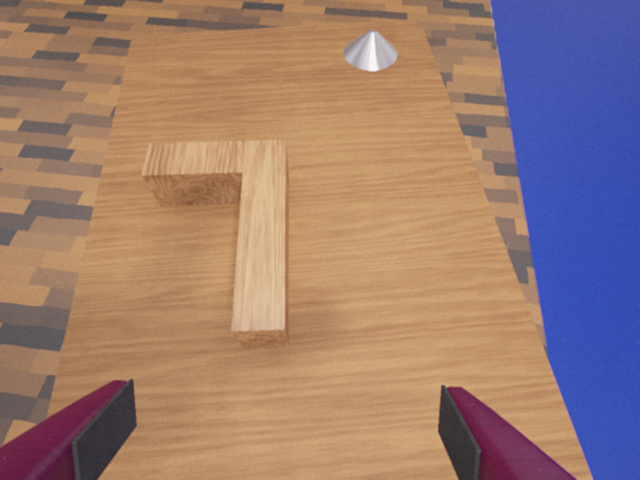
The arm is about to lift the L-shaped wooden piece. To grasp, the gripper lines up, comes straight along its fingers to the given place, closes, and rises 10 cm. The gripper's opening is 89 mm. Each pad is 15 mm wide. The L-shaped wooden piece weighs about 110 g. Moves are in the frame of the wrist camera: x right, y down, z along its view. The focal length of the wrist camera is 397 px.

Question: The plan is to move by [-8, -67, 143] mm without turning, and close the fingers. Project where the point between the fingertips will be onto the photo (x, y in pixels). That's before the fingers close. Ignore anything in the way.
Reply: [292, 211]

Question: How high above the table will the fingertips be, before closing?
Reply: 17 mm

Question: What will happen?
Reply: It's held firmly, and lifts cleanly.

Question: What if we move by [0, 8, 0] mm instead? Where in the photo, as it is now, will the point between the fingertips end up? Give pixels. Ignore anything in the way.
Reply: [286, 431]

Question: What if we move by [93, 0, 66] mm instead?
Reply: [501, 345]

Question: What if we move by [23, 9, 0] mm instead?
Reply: [364, 436]

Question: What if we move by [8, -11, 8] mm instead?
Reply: [315, 357]
